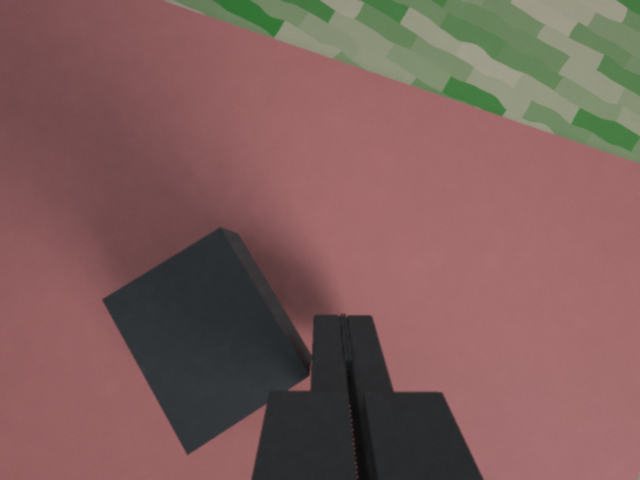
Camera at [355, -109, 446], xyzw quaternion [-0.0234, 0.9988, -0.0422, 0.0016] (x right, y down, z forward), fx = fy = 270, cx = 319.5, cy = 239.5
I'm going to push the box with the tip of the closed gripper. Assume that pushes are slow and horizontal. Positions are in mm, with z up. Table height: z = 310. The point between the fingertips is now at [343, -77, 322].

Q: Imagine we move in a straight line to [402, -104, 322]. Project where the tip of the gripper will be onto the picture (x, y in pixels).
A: [216, 267]

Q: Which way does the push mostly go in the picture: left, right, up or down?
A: left

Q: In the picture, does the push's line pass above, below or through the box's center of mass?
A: Above it

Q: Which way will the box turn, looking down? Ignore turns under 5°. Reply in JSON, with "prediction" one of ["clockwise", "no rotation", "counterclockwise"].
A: {"prediction": "counterclockwise"}
